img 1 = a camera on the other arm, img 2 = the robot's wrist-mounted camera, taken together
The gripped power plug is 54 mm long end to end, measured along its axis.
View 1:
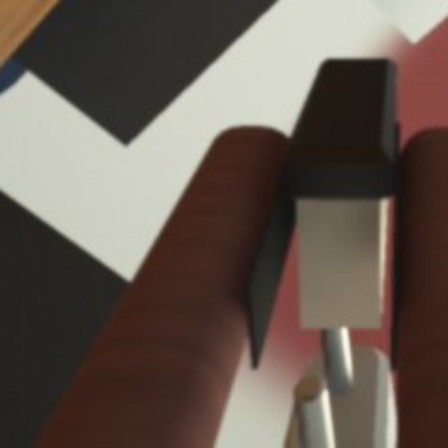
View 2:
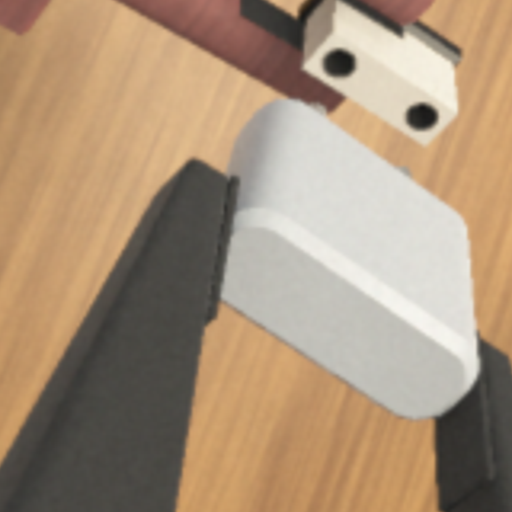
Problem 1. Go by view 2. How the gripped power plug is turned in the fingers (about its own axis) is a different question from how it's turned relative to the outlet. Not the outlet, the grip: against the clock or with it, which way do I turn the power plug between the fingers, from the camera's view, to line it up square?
with
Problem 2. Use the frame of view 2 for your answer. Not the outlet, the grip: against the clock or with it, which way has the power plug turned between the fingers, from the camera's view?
against
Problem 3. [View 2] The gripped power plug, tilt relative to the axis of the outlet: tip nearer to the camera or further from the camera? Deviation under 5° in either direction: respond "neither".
Further
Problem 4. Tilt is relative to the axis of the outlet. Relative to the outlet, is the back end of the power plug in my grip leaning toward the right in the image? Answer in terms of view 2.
No
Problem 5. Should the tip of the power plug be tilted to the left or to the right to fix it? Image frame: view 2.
The tip should be tilted to the left.
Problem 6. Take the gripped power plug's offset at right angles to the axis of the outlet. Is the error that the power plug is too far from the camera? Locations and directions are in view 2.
Yes
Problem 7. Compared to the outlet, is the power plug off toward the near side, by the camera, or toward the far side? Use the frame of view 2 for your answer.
Toward the far side, 2.7 mm.
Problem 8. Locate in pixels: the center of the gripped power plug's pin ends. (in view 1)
(320, 334)
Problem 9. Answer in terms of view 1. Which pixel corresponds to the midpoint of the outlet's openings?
(351, 249)
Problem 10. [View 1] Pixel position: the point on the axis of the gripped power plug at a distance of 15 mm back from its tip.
(332, 428)
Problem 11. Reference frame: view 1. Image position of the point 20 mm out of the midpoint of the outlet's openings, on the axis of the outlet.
(352, 364)
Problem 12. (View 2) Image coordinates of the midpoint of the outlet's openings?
(381, 90)
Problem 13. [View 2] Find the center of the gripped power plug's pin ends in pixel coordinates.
(357, 144)
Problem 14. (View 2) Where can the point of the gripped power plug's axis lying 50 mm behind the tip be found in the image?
(340, 309)
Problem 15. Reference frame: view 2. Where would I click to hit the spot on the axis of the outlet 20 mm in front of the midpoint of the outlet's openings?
(381, 156)
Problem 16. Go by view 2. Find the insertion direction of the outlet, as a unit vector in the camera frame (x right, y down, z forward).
[-0.01, -0.54, 0.84]
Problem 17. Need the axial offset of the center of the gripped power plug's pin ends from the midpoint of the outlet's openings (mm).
13.1 mm
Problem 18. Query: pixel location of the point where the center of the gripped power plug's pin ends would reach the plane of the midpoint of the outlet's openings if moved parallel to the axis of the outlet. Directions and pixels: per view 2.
(358, 102)
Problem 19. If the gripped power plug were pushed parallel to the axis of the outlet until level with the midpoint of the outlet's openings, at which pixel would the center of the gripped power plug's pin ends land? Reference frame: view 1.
(318, 256)
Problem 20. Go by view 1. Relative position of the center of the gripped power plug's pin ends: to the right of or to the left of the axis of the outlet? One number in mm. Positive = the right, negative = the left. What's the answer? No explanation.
-4.8
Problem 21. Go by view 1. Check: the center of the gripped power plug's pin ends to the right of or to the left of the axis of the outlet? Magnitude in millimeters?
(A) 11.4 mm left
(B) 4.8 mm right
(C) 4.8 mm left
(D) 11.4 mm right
C
